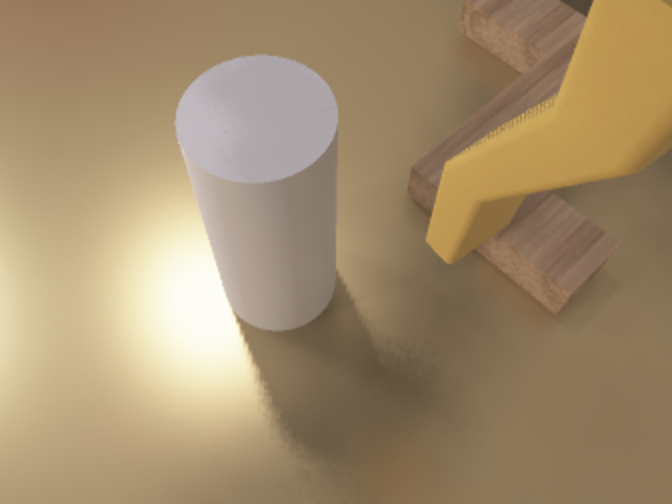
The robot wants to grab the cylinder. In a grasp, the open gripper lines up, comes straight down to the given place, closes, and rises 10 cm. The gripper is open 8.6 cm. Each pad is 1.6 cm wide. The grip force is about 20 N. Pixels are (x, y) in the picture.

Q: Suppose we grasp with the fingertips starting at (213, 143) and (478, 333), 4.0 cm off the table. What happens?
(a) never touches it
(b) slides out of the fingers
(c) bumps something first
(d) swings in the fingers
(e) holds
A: e
